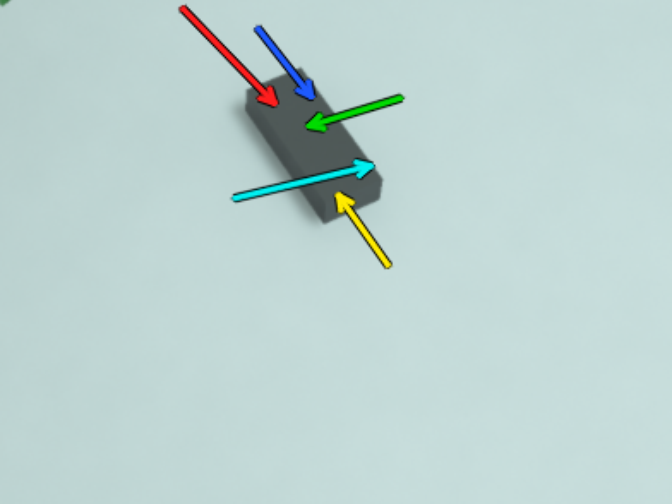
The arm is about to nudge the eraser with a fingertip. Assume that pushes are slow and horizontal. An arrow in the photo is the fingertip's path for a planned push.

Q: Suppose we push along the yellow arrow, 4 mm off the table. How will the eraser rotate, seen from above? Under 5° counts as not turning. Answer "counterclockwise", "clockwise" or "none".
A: none
